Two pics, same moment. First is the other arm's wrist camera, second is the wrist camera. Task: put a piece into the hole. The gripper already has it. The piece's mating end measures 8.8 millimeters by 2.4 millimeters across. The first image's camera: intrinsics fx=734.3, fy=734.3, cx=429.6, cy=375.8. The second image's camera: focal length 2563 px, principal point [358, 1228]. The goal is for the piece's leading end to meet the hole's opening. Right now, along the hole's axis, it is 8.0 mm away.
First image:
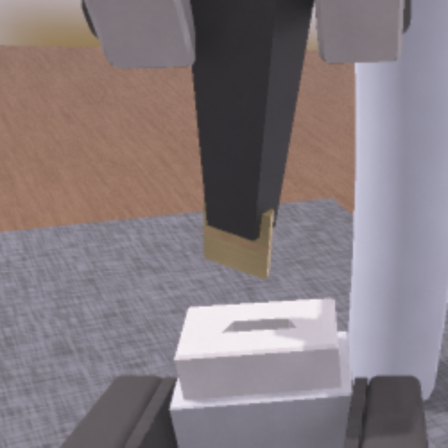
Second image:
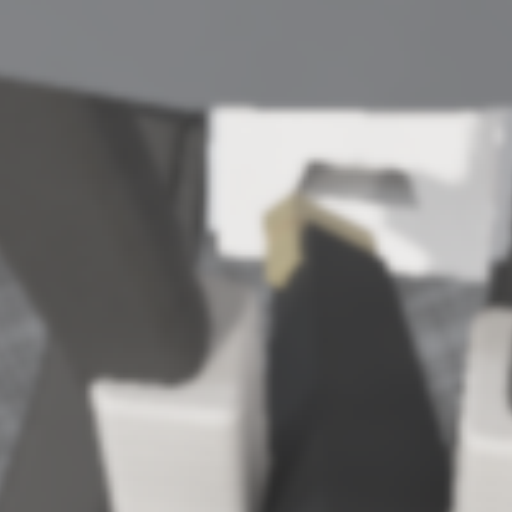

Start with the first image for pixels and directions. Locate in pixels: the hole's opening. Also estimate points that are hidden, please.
[259, 324]
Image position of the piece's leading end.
[240, 265]
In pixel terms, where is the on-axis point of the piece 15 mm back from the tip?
[244, 146]
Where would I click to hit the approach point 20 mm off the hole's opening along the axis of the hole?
[237, 170]
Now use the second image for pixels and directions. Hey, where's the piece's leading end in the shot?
[324, 224]
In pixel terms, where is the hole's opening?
[356, 183]
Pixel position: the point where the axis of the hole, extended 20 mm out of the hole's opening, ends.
[326, 327]
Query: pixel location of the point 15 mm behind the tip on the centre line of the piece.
[339, 352]
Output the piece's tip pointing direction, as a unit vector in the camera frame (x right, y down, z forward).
[-0.07, -0.79, 0.60]
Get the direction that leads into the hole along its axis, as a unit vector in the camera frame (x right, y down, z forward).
[0.10, -0.74, 0.66]
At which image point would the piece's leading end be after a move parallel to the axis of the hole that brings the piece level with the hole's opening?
[337, 169]
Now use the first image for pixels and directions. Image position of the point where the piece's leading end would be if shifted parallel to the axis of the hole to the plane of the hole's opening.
[248, 322]
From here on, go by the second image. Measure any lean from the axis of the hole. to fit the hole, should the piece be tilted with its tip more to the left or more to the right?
right
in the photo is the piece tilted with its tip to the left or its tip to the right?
left
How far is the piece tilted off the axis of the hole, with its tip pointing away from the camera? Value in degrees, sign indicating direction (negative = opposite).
-2
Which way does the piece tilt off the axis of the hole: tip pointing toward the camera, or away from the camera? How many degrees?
2° toward
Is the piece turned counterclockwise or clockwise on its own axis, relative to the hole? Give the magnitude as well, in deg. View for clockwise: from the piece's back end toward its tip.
28° clockwise
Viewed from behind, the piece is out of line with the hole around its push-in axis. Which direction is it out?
Clockwise
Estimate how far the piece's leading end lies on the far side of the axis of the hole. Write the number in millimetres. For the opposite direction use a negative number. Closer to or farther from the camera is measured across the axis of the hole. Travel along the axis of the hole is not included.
-0.6
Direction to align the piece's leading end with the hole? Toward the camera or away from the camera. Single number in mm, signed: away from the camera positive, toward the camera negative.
0.6
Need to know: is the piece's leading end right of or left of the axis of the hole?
left
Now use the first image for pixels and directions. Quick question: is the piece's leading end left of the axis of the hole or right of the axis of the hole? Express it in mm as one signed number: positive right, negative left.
-1.3
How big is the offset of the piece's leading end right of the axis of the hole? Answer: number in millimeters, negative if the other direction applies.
-1.3
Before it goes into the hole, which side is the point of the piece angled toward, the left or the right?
It's angled toward the left.
